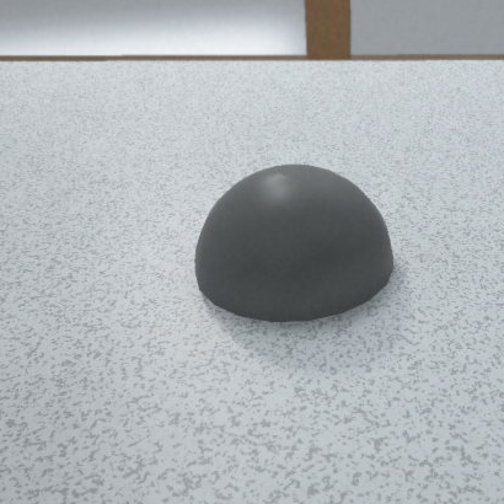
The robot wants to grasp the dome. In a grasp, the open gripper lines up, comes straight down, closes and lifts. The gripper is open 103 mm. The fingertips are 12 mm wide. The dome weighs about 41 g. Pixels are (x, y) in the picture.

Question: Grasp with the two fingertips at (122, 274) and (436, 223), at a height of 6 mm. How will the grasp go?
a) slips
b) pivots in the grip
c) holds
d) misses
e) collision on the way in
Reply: c
